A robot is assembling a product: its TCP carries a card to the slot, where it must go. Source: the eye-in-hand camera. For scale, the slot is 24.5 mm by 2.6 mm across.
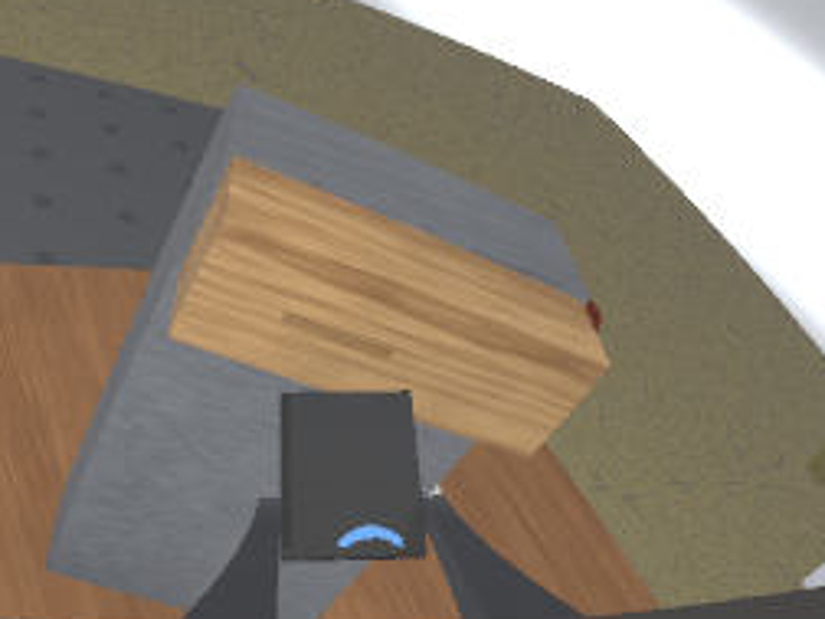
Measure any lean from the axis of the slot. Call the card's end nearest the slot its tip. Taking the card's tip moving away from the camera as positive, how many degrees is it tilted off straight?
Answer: -15°

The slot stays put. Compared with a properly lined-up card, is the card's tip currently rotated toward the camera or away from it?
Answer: The tip is rotated 15° toward the camera.

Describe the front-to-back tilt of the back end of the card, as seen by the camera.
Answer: Leaning away from the camera

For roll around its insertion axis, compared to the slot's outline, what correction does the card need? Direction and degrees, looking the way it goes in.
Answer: Clockwise 25°

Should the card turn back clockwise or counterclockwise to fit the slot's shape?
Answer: clockwise

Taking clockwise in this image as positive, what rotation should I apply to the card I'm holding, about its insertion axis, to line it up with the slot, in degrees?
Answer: +25°
